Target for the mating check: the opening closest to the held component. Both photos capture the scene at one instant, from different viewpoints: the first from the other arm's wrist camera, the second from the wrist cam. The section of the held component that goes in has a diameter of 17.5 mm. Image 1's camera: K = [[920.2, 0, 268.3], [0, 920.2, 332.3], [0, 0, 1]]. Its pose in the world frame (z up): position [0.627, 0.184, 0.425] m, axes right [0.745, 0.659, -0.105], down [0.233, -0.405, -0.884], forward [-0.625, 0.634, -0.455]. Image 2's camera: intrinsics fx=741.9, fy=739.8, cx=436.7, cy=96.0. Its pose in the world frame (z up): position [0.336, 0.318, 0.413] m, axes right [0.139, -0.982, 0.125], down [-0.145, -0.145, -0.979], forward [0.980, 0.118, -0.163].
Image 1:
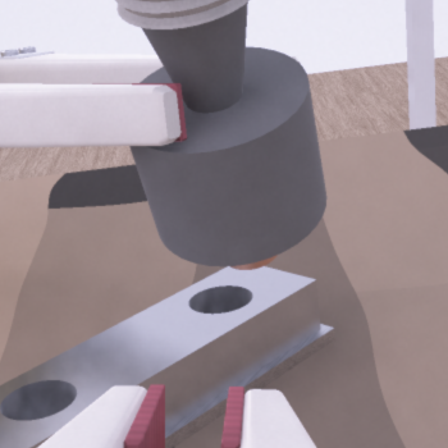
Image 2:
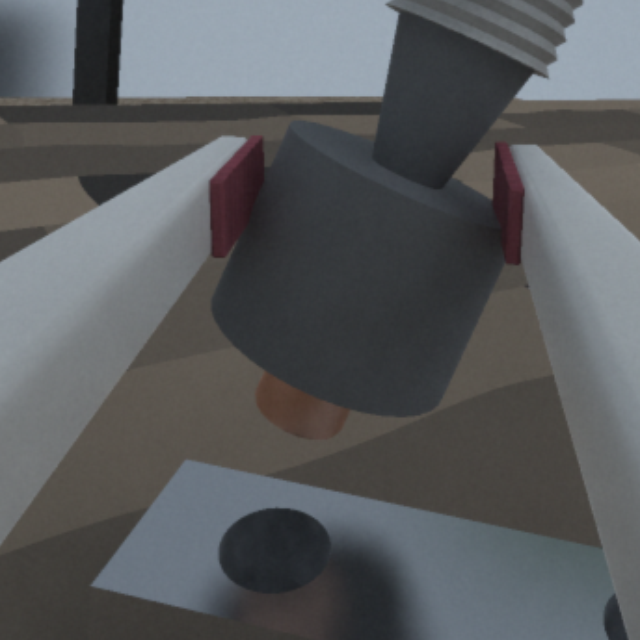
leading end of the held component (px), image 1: [251, 249]
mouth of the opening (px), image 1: [220, 299]
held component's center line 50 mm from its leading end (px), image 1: [213, 92]
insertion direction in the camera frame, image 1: [0.11, 0.88, 0.45]
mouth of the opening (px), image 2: [275, 547]
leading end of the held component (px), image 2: [298, 411]
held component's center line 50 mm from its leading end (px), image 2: [409, 167]
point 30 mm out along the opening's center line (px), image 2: [292, 387]
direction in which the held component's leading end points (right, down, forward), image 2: [-0.41, 0.91, 0.03]
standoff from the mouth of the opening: 17.3 mm
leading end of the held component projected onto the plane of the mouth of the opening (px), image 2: [289, 494]
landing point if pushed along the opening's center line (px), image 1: [258, 306]

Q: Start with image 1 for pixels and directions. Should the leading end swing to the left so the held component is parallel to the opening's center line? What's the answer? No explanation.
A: yes

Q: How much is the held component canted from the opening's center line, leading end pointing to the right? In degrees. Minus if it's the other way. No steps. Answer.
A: 5

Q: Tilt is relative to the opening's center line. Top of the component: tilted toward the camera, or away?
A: Toward

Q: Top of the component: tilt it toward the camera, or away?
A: Away

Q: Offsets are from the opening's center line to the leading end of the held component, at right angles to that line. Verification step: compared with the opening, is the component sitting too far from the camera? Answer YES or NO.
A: NO

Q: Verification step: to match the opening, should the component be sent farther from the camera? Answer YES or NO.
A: YES

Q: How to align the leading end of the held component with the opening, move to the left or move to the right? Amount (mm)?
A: left, 10.4 mm

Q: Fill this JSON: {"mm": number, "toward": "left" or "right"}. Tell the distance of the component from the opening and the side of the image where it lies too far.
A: {"mm": 10.4, "toward": "right"}
